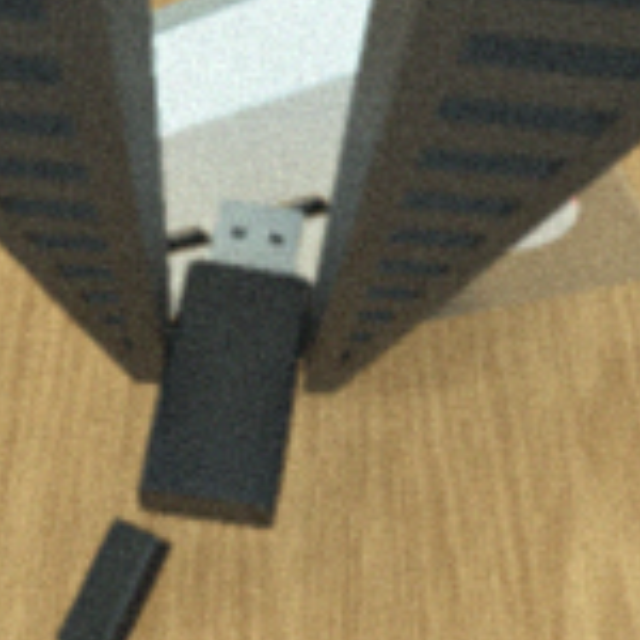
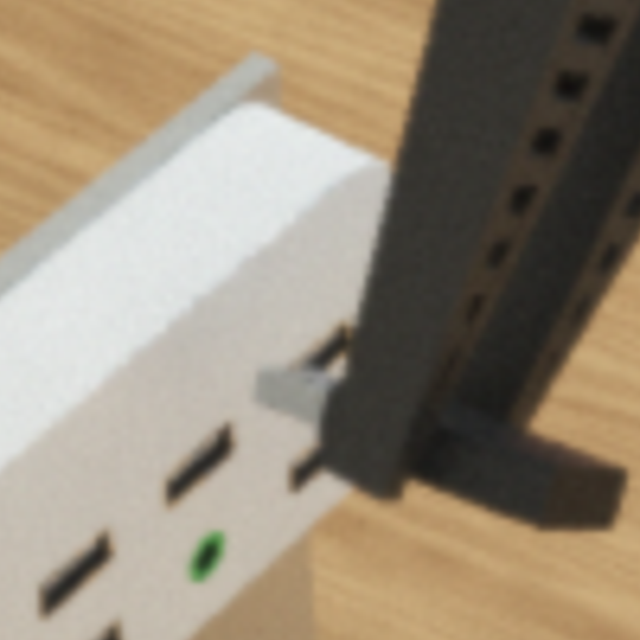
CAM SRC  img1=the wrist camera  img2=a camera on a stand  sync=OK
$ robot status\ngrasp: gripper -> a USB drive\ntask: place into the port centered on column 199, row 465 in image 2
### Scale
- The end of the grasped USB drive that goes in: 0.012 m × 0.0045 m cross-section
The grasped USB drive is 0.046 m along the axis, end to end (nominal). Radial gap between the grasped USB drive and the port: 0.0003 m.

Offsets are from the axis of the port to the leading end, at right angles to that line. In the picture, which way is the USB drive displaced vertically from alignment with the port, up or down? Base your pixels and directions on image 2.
Up
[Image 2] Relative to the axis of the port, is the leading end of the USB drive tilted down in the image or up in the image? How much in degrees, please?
Down, 5°
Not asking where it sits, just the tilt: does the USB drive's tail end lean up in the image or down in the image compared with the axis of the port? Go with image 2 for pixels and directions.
Up
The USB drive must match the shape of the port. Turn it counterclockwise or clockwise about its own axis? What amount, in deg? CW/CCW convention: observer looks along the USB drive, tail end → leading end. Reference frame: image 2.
Counterclockwise, 37°
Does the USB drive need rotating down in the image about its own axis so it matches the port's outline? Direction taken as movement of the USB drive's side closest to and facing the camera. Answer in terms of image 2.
Yes
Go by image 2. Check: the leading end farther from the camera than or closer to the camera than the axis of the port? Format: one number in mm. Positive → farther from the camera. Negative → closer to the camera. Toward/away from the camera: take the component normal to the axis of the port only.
-8.4
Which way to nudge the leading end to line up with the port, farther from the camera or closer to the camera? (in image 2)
Farther
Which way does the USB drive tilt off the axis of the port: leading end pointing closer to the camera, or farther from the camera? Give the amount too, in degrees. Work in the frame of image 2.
Farther, 6°
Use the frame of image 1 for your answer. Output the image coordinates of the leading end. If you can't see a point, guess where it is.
[262, 213]
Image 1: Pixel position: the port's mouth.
[292, 211]
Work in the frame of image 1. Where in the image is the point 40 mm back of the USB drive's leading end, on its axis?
[214, 468]
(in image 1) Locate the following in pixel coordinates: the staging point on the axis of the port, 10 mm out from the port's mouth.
[287, 266]
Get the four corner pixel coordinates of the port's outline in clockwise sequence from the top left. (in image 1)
[250, 212], [317, 194], [333, 210], [268, 227]
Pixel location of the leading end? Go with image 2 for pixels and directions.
[283, 384]
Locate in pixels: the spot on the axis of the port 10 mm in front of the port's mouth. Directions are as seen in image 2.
[261, 497]
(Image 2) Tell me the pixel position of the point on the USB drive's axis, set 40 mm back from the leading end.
[546, 484]
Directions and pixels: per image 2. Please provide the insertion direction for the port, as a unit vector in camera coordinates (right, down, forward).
[-0.78, -0.38, 0.50]
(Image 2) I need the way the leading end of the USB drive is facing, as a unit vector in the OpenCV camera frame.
[-0.77, -0.28, 0.57]
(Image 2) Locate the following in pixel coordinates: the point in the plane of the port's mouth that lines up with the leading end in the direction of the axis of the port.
[219, 352]
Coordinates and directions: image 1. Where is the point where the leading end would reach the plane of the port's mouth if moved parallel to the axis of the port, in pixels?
[268, 155]
